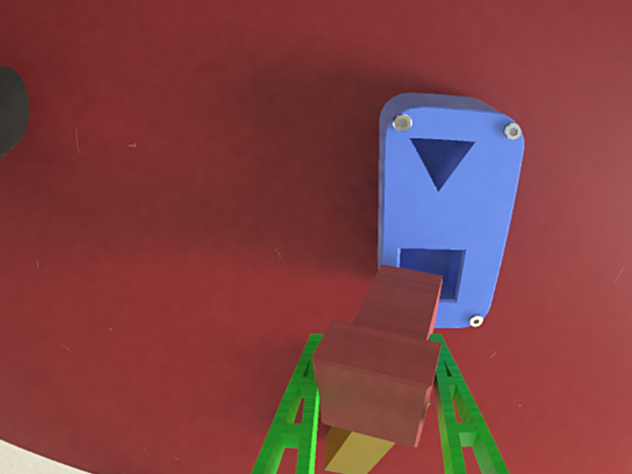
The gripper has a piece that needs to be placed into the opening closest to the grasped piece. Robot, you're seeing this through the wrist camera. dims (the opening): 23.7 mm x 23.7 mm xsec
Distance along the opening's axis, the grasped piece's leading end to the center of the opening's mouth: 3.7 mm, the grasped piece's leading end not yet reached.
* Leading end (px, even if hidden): (409, 293)
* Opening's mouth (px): (429, 276)
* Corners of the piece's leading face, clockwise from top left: (382, 264), (441, 275), (434, 320), (381, 309)
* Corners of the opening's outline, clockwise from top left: (400, 249), (463, 251), (454, 300), (397, 300)
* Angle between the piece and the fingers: 17 degrees
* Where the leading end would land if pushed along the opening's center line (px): (408, 287)
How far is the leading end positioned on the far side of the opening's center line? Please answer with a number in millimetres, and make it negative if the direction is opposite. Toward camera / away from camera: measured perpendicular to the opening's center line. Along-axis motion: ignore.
3.4
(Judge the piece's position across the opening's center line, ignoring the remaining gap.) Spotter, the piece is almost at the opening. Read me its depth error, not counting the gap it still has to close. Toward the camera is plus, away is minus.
-3.4 mm
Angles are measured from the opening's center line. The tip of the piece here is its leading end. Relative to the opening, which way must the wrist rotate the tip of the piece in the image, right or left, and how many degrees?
Left, 17 degrees
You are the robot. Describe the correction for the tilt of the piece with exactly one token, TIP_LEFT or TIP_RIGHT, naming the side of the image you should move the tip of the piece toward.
TIP_LEFT
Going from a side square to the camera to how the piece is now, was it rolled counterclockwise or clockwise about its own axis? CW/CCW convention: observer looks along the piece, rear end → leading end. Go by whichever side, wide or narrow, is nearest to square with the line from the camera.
Counterclockwise
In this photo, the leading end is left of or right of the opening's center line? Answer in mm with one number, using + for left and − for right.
8.8
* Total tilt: 17 degrees
